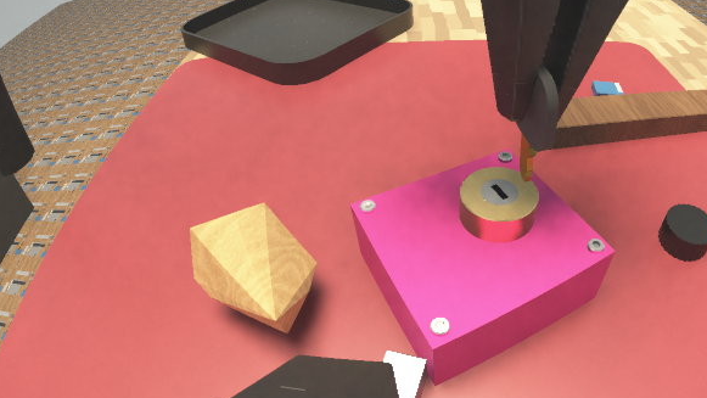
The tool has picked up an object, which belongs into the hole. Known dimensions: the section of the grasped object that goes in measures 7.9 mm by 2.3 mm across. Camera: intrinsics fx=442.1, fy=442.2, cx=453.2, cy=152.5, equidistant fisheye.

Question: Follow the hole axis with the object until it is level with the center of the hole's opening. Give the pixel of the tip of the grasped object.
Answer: (522, 201)
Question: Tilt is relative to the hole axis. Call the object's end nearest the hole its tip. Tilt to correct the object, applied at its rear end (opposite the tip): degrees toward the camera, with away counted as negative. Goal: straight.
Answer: -1.7°
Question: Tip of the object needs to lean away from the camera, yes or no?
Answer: No
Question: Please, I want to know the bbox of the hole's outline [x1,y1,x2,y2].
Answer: [490, 184, 508, 199]
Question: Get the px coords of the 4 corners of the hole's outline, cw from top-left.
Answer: (490, 186), (496, 184), (508, 197), (502, 199)
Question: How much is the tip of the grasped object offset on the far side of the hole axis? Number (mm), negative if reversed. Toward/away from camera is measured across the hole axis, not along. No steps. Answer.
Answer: -3.2
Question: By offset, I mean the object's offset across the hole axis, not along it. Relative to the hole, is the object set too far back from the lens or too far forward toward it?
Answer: Too far forward toward the lens, 3.2 mm.
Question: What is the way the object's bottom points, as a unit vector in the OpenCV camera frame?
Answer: [0.04, 0.77, 0.63]
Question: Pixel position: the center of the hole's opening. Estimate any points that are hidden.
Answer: (499, 191)
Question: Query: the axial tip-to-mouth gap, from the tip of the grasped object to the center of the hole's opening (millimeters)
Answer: 10.5
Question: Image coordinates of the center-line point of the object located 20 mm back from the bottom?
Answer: (530, 132)
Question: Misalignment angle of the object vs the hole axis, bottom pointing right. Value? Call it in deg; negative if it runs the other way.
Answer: +2.7
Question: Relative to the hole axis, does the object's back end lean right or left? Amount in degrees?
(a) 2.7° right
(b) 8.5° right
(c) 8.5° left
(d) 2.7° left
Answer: d
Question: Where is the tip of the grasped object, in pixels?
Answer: (526, 179)
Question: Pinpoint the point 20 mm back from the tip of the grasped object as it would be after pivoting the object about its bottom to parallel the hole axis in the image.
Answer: (533, 131)
